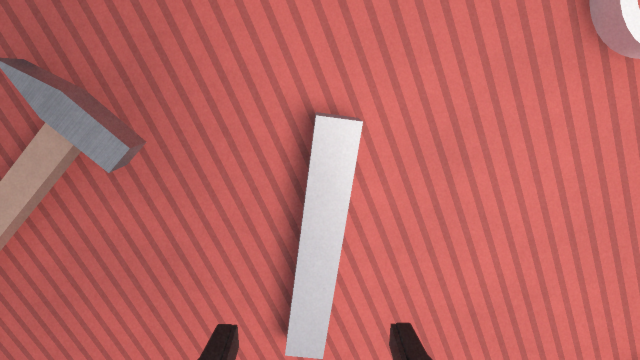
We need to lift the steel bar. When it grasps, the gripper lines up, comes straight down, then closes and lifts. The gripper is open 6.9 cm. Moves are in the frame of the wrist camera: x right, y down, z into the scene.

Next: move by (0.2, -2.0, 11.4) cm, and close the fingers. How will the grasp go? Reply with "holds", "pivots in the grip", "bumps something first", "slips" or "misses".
holds
